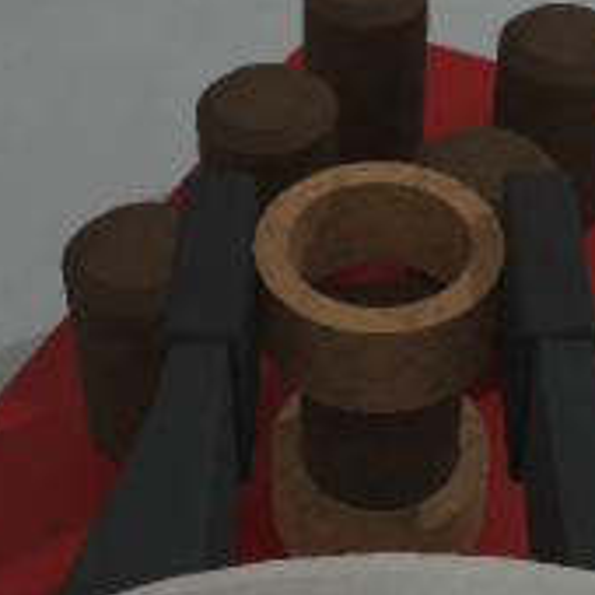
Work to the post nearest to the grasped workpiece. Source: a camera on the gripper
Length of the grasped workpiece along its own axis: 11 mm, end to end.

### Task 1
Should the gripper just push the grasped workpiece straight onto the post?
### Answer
No. Move the grasped workpiece 1 mm away from the camera. Then slide it straight on.
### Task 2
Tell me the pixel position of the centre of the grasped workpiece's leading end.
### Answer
[379, 323]
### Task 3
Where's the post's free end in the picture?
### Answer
[383, 326]
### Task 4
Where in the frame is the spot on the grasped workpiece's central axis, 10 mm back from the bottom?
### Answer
[379, 248]
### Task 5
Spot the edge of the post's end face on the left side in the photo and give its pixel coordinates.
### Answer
[318, 325]
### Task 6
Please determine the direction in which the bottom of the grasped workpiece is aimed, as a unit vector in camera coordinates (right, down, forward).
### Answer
[-0.01, 0.78, 0.62]
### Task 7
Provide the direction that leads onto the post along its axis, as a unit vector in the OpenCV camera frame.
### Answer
[-0.03, 0.77, 0.63]
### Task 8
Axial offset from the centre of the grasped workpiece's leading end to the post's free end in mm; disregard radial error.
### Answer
2 mm
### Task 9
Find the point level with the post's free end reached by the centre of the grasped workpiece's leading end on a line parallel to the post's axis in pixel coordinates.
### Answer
[378, 337]
